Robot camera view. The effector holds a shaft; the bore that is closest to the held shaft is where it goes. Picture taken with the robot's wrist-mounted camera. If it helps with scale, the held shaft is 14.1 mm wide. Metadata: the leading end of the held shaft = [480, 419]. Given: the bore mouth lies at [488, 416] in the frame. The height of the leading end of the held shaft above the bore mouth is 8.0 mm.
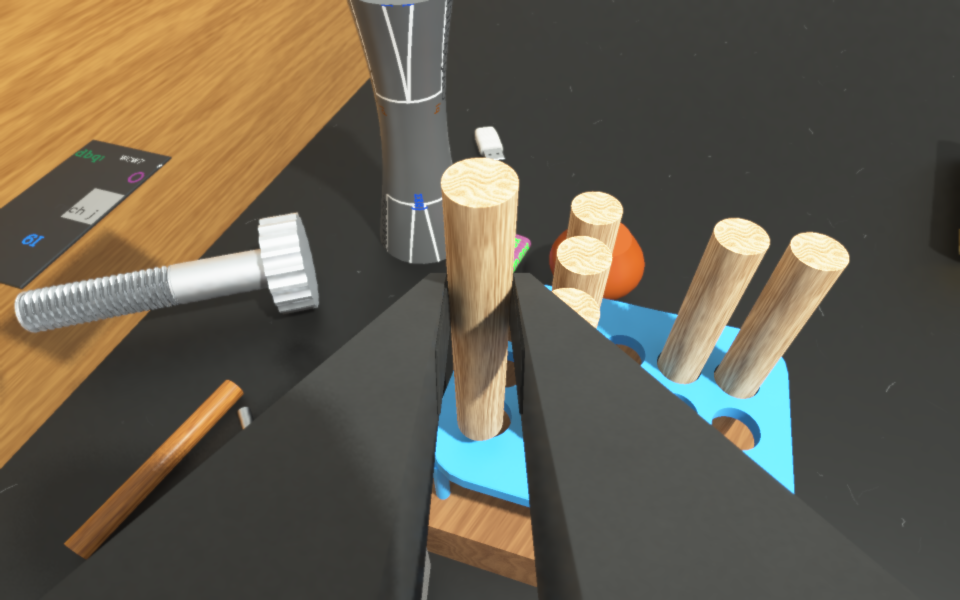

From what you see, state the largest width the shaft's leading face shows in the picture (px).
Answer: 46

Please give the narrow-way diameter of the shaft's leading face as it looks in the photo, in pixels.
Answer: 41

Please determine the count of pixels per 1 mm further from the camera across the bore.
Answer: 2.8

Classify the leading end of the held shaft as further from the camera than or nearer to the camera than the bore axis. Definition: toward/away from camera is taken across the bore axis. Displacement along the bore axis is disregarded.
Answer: Nearer

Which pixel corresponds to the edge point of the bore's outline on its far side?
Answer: [488, 395]

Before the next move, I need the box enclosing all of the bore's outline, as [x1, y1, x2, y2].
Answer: [465, 396, 511, 437]

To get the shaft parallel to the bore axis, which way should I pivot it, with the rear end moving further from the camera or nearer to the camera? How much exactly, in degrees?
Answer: 1.0° further

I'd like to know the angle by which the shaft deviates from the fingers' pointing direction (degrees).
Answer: 62.8

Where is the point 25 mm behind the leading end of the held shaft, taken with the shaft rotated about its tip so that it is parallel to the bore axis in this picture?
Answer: [480, 375]

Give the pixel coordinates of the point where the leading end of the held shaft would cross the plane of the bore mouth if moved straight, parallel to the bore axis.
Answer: [480, 431]

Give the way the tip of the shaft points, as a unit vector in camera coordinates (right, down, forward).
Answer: [0.00, 0.63, 0.77]

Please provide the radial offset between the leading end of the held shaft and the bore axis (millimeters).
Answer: 6
